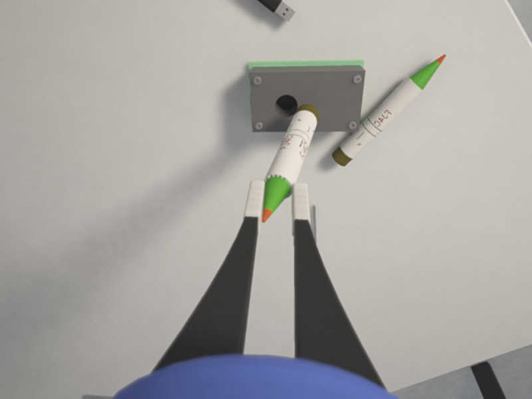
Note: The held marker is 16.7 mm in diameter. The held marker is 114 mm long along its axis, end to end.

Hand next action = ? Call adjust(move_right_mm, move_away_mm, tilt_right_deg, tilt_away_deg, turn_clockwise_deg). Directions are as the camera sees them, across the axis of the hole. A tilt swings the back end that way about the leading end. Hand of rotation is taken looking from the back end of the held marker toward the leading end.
adjust(-15.2, -2.6, 14, -8, 0)
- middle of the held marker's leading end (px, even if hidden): (307, 114)
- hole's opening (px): (286, 106)
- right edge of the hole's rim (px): (297, 105)
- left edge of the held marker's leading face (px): (297, 114)
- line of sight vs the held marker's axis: 27.8 deg
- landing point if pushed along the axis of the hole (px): (306, 107)
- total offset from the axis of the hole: 15.4 mm
